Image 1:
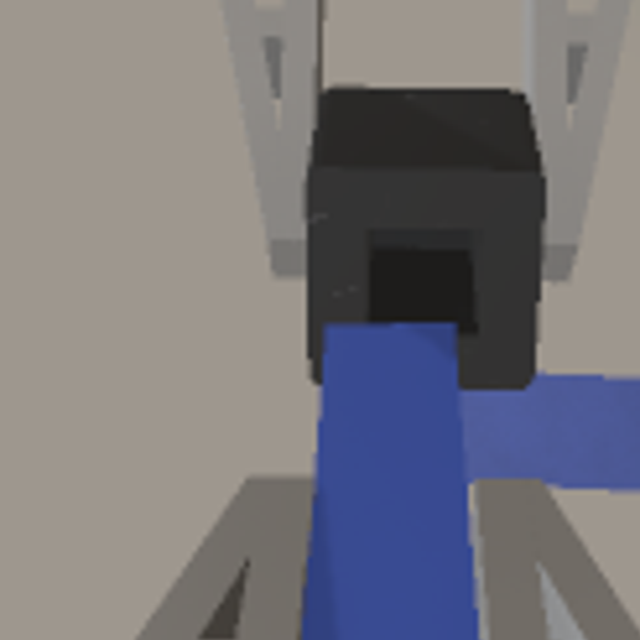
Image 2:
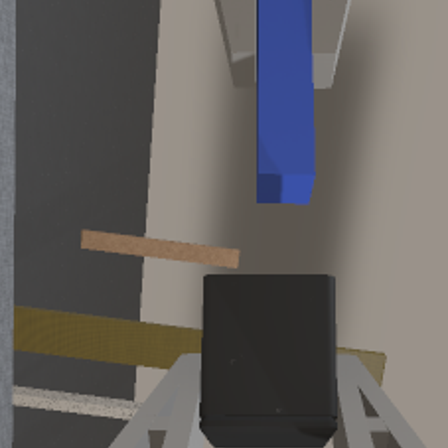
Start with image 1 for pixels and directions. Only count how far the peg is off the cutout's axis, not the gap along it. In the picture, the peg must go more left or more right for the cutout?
More right
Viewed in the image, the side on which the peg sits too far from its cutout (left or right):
Left
